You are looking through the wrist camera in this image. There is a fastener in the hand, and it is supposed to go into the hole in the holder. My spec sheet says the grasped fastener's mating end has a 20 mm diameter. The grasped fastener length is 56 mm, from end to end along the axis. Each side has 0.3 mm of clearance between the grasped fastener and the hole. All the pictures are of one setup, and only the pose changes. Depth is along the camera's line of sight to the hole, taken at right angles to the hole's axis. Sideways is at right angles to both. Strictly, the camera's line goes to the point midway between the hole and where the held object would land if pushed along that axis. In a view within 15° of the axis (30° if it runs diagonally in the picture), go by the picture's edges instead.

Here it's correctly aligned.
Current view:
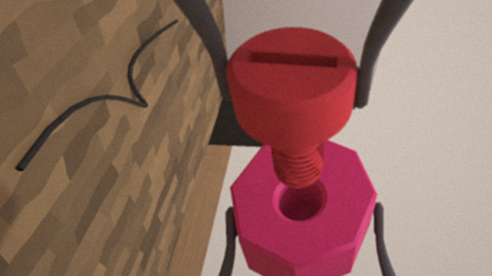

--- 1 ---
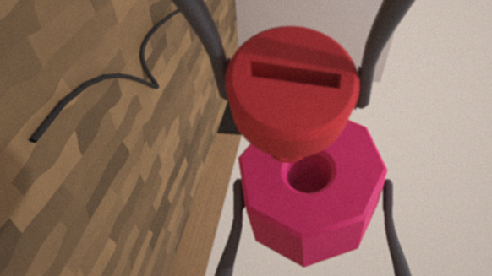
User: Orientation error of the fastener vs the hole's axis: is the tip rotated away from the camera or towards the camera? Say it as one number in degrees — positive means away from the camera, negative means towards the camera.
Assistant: +17.4
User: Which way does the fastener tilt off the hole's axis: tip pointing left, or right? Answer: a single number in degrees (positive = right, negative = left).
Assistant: -4.6
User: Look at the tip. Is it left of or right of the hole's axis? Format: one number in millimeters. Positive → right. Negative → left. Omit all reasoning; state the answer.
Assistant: -8.2

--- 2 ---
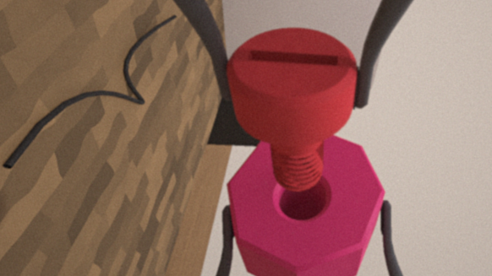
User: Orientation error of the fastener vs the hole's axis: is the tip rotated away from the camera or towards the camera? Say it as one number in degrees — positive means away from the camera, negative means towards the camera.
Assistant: -2.5
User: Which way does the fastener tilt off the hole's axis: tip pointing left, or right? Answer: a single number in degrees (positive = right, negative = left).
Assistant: -0.3
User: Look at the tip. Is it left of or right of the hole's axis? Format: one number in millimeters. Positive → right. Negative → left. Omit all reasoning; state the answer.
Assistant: -1.2

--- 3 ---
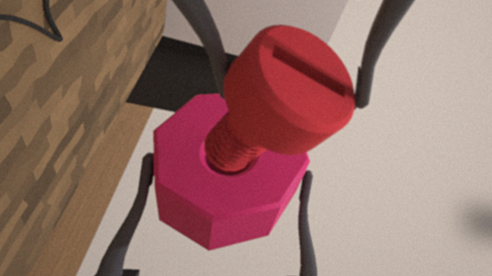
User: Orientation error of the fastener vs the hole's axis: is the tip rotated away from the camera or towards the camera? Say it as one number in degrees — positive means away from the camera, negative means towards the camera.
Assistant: +5.4
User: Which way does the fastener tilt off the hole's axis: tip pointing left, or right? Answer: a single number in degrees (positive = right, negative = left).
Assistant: -20.9
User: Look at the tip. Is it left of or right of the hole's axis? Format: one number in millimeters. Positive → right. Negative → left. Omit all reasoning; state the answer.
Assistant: -1.0

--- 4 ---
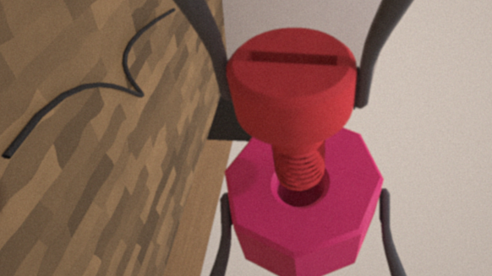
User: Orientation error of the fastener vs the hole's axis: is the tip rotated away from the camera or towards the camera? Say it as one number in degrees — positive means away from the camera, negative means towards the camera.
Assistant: -2.7
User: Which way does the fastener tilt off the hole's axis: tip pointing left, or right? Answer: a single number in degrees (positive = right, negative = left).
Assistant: +0.5
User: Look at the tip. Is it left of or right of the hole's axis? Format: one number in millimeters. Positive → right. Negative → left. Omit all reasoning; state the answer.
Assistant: +0.1

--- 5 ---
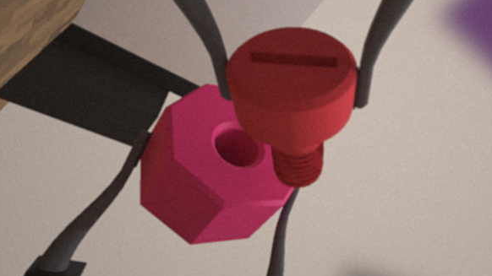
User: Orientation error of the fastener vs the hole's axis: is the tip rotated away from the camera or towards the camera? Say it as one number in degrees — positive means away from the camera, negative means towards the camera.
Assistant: +21.1
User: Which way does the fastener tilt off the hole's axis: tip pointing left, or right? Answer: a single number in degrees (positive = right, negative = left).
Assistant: +27.2
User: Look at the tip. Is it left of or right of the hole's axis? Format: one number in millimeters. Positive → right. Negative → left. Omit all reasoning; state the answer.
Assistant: +25.1

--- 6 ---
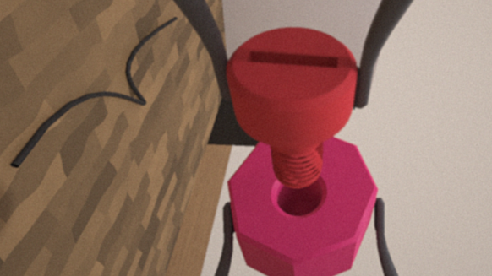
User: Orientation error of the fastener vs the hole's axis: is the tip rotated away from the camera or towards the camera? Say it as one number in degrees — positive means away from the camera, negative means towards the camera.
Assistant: -0.1
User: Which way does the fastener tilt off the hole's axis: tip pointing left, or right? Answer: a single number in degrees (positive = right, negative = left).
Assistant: -0.4
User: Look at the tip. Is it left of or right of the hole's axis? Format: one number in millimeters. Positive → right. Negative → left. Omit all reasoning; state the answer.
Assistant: 0.0

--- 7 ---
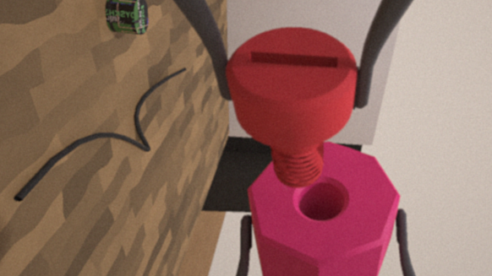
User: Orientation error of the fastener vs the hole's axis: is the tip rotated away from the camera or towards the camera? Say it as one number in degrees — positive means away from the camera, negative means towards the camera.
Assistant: +10.7
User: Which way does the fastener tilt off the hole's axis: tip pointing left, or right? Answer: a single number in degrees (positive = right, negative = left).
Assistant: +0.6
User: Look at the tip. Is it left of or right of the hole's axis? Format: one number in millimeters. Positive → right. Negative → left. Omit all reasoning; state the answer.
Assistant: -9.5
